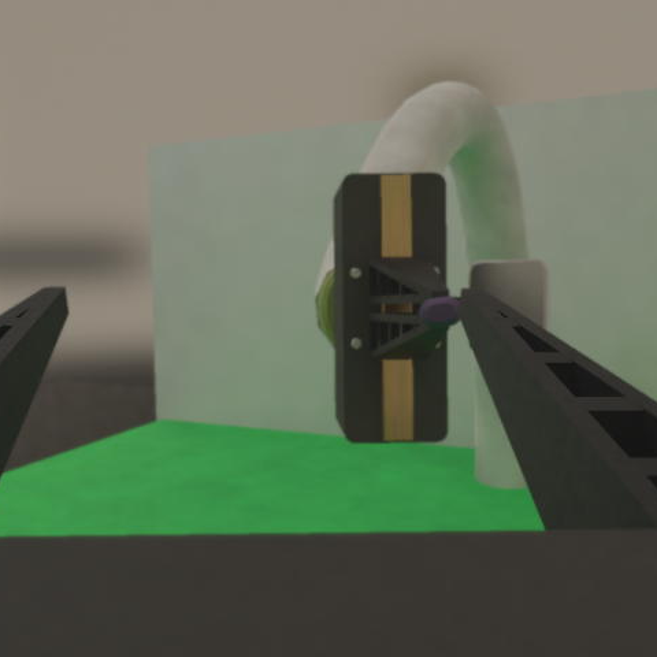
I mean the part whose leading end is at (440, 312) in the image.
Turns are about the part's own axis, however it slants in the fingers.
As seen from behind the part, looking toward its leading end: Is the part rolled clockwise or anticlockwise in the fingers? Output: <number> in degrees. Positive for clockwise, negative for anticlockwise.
8
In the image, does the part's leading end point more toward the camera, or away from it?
toward
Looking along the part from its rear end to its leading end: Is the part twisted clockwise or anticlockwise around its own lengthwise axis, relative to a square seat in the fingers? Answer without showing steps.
clockwise
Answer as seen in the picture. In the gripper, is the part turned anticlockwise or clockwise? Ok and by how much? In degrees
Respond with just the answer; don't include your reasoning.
anticlockwise, 8°
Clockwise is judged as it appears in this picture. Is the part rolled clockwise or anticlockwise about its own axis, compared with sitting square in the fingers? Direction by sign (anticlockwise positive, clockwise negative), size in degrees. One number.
8
